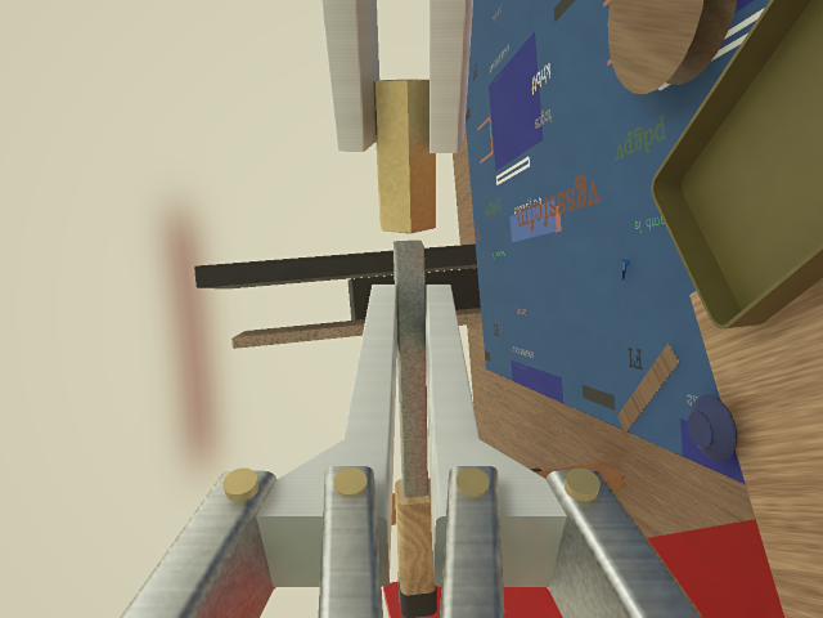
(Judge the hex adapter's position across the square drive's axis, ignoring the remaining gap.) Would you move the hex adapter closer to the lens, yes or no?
Yes

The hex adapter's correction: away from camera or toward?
Toward the camera.

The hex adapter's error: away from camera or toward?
Away from the camera.
